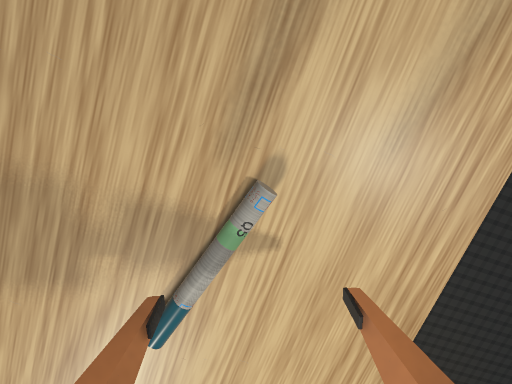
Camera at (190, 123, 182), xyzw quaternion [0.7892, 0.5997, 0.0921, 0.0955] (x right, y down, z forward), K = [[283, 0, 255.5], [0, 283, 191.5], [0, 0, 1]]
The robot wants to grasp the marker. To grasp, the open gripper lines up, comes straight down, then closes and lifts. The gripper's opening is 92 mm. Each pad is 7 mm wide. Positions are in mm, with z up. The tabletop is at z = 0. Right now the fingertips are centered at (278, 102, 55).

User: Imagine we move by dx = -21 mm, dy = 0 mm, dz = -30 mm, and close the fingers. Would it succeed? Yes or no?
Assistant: No

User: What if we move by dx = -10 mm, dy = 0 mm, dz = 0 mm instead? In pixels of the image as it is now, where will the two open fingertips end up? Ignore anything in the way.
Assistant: (158, 283) and (338, 276)

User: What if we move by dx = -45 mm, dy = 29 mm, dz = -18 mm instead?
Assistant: (196, 195) and (368, 189)

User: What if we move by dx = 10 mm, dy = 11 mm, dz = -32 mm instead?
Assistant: (201, 276) and (345, 270)

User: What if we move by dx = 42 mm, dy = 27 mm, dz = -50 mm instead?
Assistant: (240, 296) and (367, 290)

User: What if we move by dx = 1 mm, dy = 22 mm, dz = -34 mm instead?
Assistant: (214, 259) and (359, 253)

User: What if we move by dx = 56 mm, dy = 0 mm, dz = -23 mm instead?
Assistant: (205, 350) and (346, 343)
